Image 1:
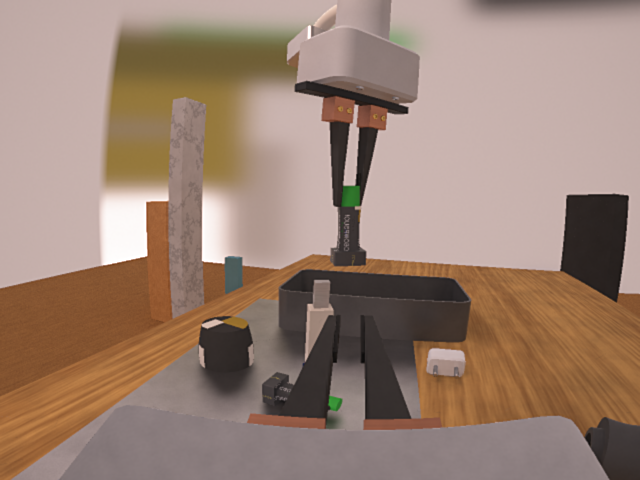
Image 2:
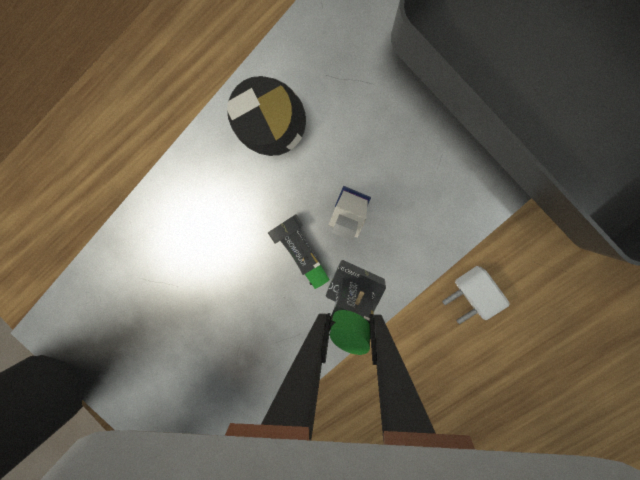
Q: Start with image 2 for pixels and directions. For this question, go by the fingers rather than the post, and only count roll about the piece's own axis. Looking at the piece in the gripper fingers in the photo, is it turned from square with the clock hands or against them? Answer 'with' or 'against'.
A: with
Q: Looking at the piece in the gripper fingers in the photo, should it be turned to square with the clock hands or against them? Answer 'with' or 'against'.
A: against
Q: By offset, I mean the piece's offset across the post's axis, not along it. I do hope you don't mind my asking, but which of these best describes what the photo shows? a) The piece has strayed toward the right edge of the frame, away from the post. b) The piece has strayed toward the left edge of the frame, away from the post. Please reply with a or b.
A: a
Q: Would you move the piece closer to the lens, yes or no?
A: Yes
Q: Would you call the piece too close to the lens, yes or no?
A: No
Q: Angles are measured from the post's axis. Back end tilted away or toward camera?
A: toward
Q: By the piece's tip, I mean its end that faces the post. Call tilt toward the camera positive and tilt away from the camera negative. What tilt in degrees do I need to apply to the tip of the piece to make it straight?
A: +5°
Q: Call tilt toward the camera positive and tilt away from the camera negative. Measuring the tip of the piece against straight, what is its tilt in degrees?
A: -5°
